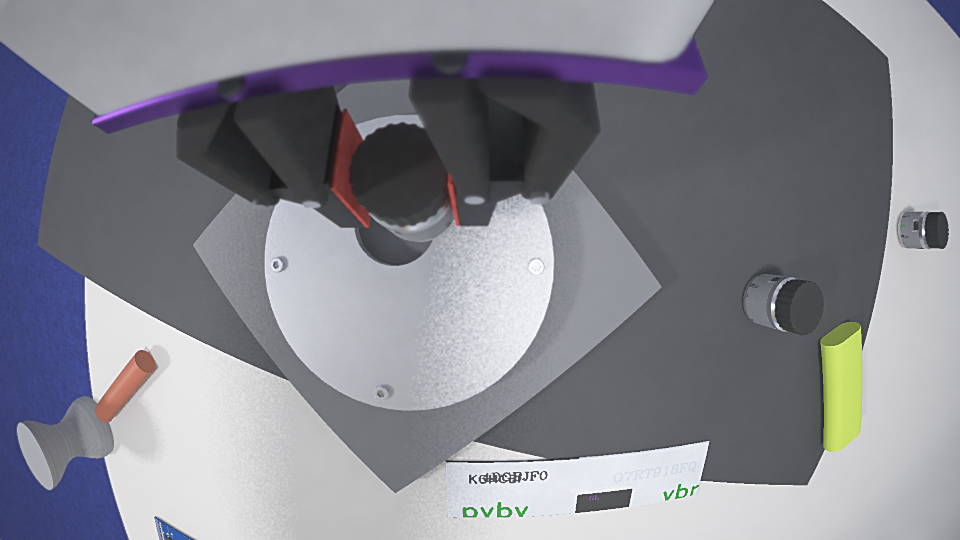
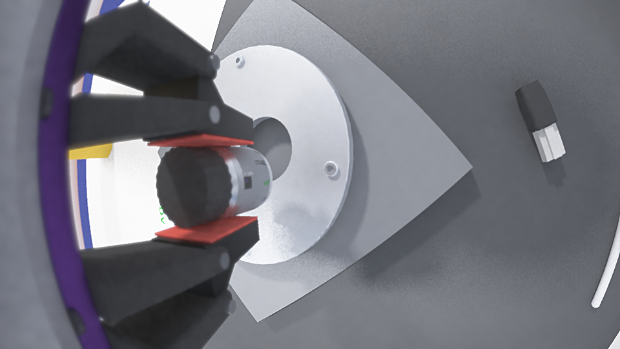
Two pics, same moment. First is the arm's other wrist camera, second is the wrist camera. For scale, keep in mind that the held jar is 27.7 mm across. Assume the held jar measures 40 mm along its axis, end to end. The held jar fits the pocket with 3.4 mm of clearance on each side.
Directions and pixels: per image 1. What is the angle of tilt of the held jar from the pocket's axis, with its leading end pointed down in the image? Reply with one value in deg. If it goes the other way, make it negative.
+7
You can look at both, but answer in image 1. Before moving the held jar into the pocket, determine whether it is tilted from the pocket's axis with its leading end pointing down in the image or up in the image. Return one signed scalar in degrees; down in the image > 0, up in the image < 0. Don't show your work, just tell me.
+7
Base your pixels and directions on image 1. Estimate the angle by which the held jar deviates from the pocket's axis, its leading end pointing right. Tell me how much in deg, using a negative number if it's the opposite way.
0
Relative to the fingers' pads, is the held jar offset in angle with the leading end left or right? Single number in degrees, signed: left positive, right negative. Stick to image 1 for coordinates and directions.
0
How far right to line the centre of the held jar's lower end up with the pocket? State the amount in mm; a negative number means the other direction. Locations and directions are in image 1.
-13.8
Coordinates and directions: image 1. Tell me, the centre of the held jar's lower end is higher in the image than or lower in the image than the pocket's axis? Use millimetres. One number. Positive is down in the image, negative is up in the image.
-5.8
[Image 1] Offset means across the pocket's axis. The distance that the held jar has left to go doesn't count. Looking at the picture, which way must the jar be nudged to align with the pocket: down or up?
Down
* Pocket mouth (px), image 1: (394, 223)
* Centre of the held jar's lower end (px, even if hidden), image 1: (420, 204)
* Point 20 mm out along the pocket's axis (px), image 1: (382, 221)
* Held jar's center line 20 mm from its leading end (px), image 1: (410, 189)
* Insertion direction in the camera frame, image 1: [0.00, -0.07, 1.00]
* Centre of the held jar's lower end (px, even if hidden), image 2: (247, 178)
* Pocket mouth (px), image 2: (263, 149)
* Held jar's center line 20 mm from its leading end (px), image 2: (218, 182)
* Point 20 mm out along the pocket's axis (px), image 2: (237, 148)
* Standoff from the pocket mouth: 20.4 mm
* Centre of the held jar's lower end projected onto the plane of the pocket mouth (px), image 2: (274, 175)
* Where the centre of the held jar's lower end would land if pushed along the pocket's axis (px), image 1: (427, 209)
